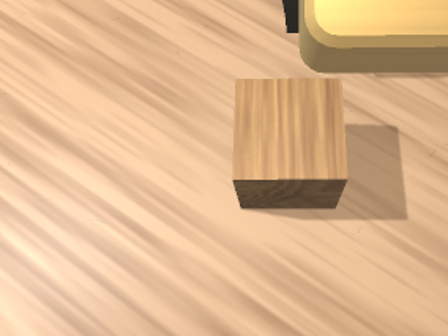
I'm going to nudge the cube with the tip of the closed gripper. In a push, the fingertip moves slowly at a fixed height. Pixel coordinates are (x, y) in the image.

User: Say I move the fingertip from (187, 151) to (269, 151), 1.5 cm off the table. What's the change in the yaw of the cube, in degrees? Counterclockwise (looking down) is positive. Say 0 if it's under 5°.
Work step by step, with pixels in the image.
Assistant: In the image, it goes mostly right.
The center of mass is at (288, 147).
The push's line passes through the center of mass.
Pushing right, through the center of mass, slides it with almost no turn.
Answer: 0
